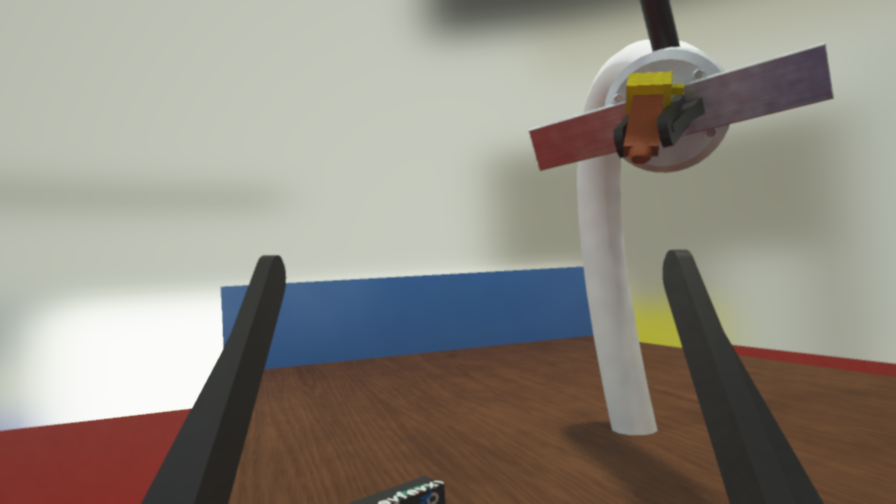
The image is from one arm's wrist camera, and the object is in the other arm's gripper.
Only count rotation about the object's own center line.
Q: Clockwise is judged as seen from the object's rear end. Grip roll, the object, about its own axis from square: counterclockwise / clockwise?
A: Counterclockwise

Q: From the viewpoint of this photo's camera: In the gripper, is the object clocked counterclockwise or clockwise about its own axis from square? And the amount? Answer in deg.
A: Clockwise, 16°

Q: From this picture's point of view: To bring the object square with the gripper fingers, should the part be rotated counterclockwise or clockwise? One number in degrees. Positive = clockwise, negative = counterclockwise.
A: -16

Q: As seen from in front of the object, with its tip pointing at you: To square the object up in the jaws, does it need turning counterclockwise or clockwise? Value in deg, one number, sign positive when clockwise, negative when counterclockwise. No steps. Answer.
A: -16
